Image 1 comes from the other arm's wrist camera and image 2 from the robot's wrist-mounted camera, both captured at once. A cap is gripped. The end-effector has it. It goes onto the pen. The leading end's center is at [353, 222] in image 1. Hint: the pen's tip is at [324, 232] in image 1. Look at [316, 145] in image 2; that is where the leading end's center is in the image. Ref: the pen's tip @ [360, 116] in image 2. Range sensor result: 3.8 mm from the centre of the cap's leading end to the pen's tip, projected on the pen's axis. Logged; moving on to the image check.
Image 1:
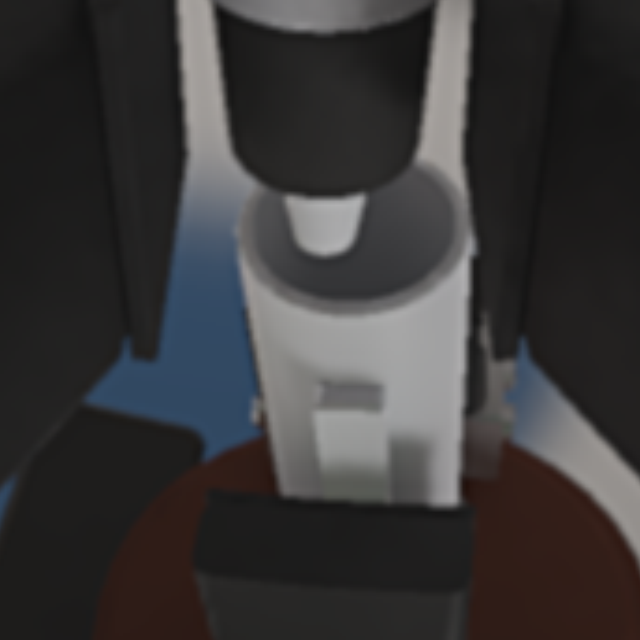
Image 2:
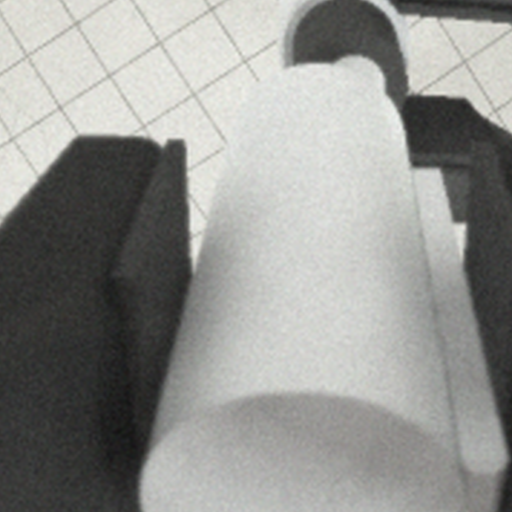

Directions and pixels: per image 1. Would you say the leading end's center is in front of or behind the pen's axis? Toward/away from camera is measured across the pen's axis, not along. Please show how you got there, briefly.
Image 1: leading end at [353, 222], pen at [324, 232]
Image 2: leading end at [316, 145], pen at [360, 116]
Let g be the gap along the axis, d the offset away from image 1's camera, and s the offset to the right in image 1
s ≈ 2.0 mm
In image 1 it looks -0.8 mm out along the axis: 0.66 g - 0.75 d + 0.01 s = -0.8
In image 2 it looks -4.8 mm across the axis (right is positive): -0.95 d - 0.32 s = -4.8
Solving: g = 3.7 mm, d = 4.4 mm
Answer: Behind
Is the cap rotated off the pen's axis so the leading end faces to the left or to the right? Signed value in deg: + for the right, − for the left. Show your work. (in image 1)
Leading end at [353, 222]
30 mm back along its center line: [365, 417]
If it were straight, that would be at [348, 429]
The difference has a component of 17.2 px to the right
At about 11.21 px/mm, that's 17.2 / 11.21 = 1.5 mm
Its tail end leans asin(1.5 / 30) = 3° that way, so its leading end points to the left
Answer: -3
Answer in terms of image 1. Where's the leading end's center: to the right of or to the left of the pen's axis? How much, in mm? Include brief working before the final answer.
Leading end at [353, 222], pen at [324, 232]
Gap along the axis ≈ 3.8 mm
Pushed straight on, it lands at [354, 188]
Its miss has a component of 28.8 px to the right
Scale that way ≈ 14.3 px/mm
Offset = 28.8 / 14.3 = 2.0 mm
Answer: Right, 2.0 mm
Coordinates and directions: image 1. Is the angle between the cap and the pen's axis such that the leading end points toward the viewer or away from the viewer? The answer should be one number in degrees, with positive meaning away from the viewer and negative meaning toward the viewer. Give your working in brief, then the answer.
Leading end at [353, 222]
30 mm back along its center line: [365, 417]
If it were straight, that would be at [348, 429]
The difference has a component of 11.8 px away from the viewer
At about 8.67 px/mm, that's 11.8 / 8.67 = 1.4 mm
Its tail end leans asin(1.4 / 30) = 3° that way, so its leading end points toward the viewer
Answer: -3
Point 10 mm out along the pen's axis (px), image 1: [324, 316]
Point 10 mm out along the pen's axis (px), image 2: [369, 153]
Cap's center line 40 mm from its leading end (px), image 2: [305, 414]
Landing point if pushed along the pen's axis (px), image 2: [315, 131]
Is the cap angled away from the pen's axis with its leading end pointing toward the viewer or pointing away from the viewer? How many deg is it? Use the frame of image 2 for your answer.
Toward, 2°
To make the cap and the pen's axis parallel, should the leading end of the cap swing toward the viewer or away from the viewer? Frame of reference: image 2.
Away
